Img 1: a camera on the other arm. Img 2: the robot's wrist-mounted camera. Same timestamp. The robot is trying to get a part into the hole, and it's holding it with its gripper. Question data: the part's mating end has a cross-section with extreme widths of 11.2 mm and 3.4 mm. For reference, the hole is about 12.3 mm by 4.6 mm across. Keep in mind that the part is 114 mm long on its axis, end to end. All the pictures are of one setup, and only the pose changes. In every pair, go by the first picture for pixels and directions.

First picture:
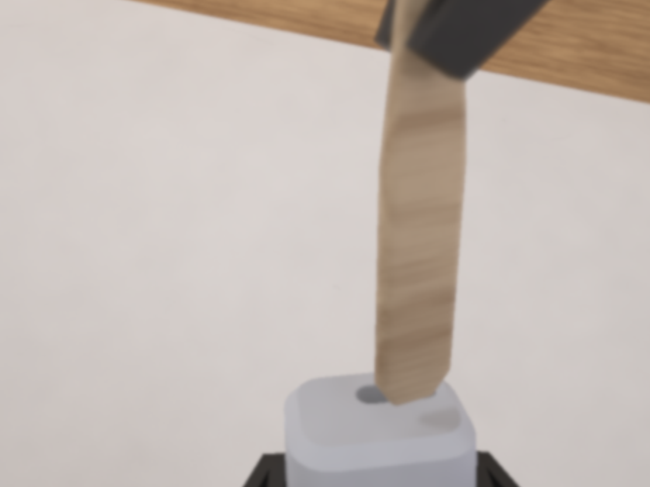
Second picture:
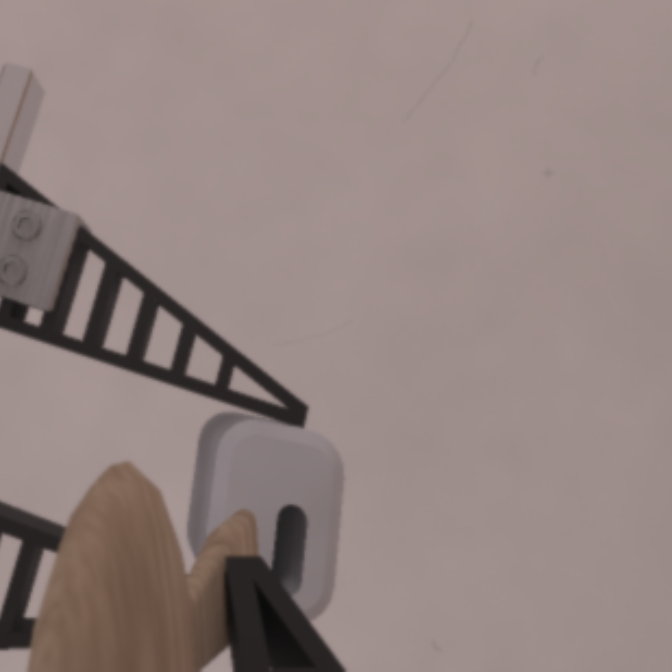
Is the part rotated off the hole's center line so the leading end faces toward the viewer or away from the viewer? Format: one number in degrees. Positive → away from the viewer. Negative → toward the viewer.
11.7

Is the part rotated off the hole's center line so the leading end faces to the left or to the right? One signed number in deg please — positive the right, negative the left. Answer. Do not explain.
-2.1

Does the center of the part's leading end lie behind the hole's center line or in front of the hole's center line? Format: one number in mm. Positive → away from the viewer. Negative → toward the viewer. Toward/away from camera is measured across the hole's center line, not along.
-6

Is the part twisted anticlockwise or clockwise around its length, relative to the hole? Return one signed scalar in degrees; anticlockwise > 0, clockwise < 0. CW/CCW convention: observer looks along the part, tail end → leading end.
11.6

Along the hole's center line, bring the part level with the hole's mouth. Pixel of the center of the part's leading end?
[411, 419]

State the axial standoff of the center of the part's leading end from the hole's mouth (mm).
4 mm

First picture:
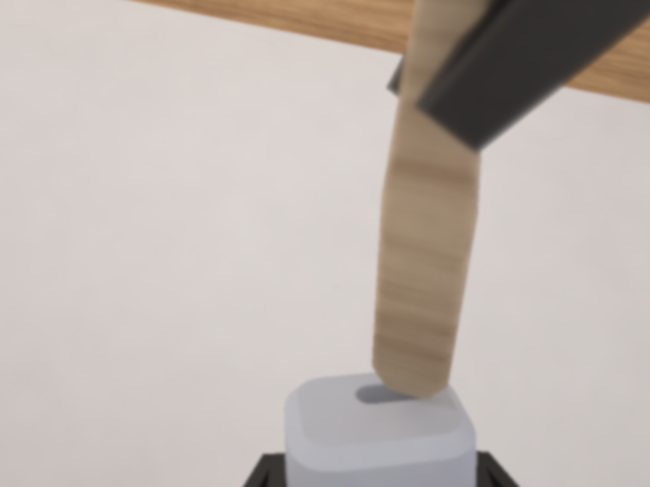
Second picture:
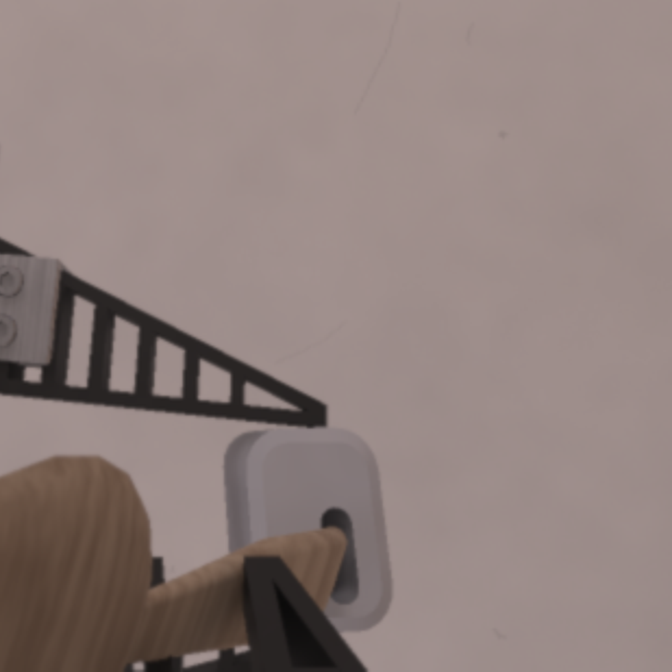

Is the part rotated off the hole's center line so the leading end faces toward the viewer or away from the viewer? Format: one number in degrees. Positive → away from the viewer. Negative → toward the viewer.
23.7

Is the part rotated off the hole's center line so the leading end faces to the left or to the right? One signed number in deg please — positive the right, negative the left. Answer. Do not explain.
-3.7

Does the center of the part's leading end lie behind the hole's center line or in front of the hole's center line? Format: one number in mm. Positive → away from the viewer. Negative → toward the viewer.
-1

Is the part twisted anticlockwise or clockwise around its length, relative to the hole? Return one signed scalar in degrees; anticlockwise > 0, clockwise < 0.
-26.1

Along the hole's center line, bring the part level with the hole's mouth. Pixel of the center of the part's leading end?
[407, 397]

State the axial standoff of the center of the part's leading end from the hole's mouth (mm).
2 mm

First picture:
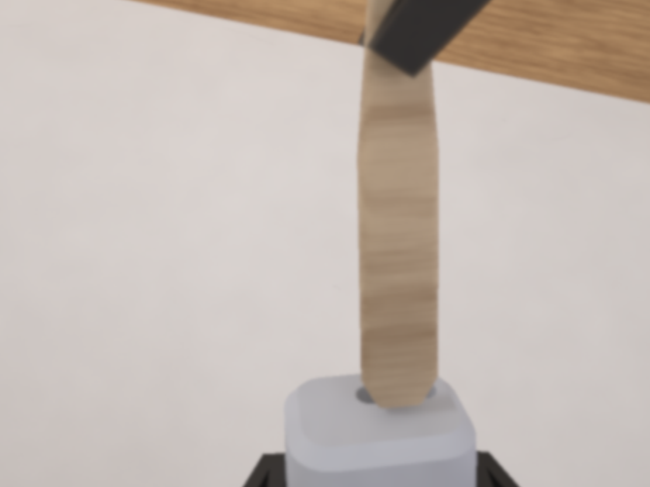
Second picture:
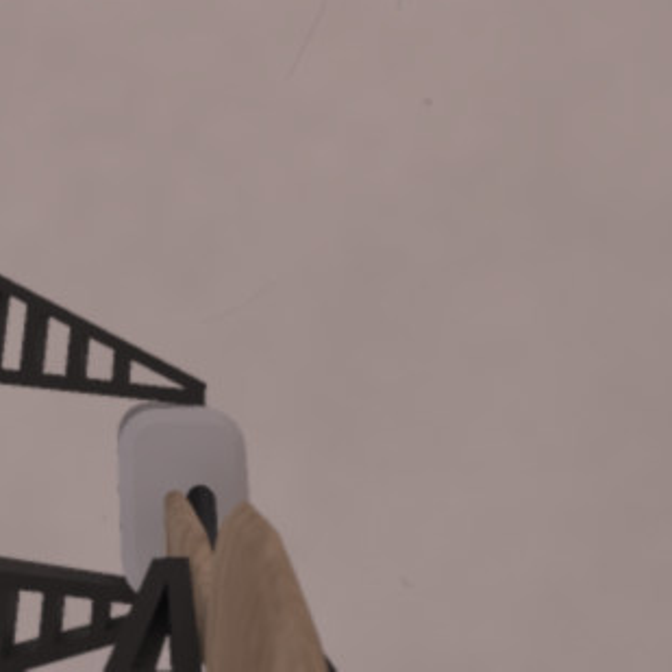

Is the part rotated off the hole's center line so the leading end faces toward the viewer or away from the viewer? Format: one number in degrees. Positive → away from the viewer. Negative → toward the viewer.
0.0

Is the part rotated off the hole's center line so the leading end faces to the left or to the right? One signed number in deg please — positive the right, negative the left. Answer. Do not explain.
0.0

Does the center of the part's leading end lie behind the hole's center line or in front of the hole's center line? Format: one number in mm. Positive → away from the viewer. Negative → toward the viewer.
-4

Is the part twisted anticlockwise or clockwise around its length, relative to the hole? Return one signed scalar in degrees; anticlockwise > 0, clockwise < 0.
0.0

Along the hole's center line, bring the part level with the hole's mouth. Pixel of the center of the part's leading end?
[399, 409]

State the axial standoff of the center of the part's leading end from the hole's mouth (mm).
1 mm

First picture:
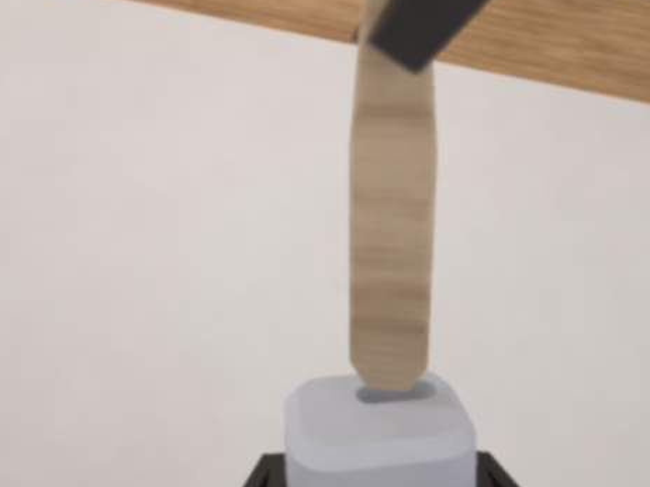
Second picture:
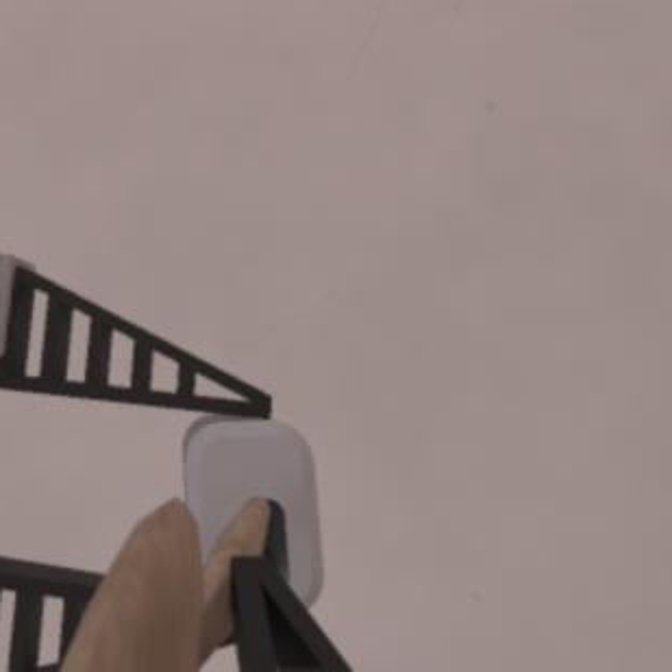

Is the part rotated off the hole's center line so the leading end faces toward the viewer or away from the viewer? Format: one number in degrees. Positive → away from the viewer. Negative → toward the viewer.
9.3

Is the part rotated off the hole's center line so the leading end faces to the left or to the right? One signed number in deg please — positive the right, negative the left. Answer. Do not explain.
-1.5

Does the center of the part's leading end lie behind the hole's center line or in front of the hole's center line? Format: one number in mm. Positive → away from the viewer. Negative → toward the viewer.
-3

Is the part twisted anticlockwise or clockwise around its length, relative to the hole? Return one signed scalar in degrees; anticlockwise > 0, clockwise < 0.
-14.9

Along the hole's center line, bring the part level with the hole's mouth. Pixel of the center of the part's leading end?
[387, 404]

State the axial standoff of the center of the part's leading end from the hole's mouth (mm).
3 mm

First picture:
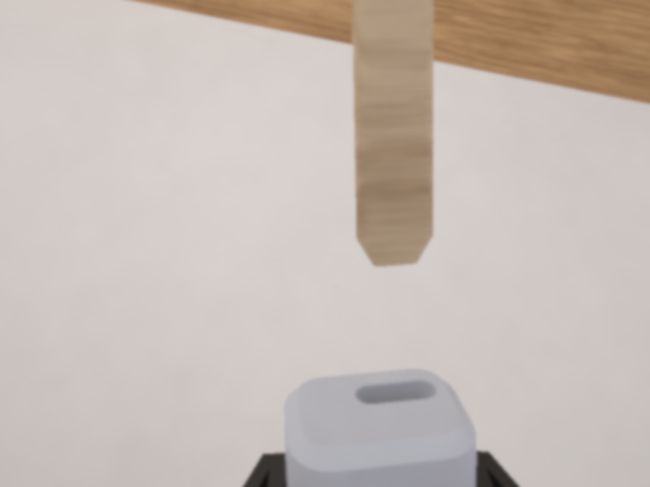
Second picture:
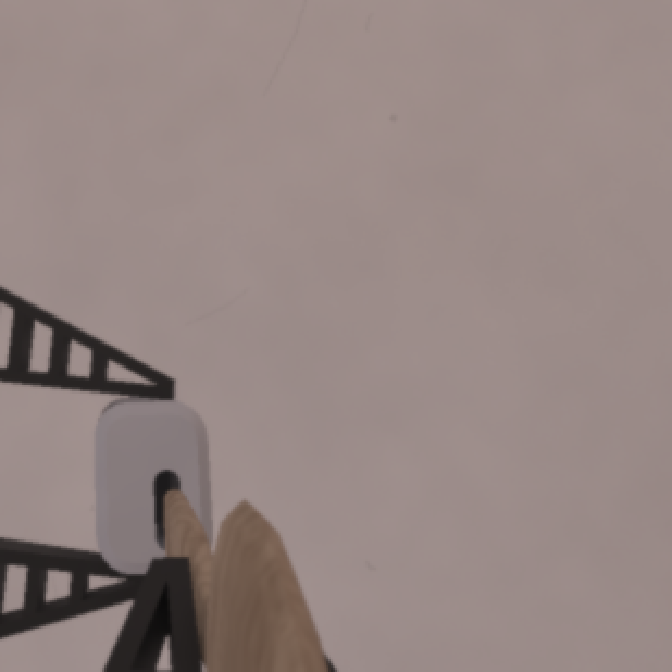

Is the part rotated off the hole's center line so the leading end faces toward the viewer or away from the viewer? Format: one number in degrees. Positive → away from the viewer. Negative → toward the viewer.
0.0

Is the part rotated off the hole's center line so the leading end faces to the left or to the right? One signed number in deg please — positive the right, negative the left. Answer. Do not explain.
0.0

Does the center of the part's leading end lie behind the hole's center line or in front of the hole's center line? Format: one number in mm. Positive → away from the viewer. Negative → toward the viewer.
0

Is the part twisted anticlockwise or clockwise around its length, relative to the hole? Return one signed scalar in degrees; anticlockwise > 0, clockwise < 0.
0.0

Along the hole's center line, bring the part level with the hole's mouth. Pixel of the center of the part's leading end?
[395, 391]

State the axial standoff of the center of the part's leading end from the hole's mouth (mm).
21 mm

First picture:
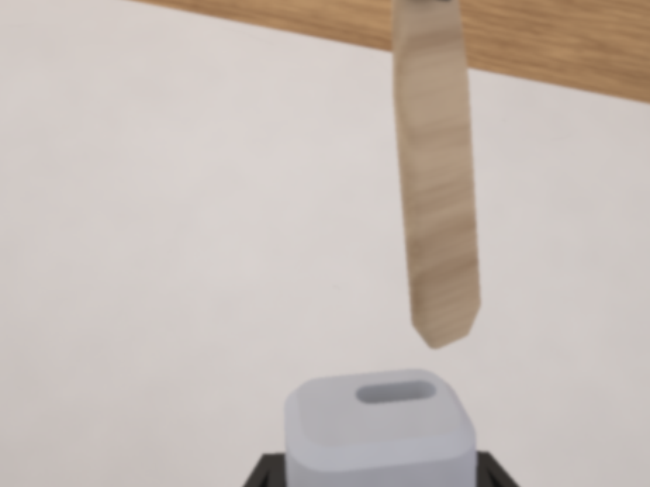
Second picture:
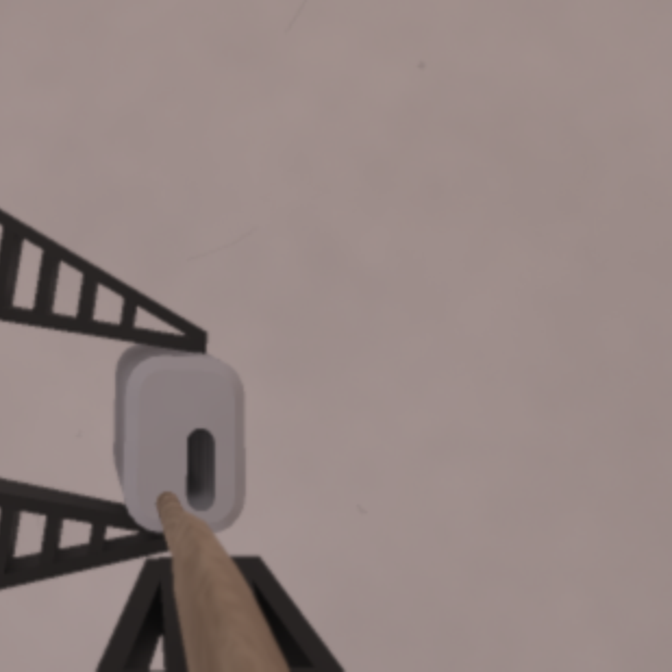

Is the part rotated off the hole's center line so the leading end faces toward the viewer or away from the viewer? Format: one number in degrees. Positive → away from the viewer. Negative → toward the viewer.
4.1

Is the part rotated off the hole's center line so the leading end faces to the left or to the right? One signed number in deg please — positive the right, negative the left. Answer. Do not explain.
3.9

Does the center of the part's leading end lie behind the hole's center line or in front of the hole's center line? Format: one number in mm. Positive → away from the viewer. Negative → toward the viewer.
-3

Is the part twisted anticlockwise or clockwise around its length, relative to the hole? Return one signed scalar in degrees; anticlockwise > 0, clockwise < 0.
20.1

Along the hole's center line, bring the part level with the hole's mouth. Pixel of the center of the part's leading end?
[448, 409]

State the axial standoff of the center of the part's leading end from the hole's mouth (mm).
11 mm
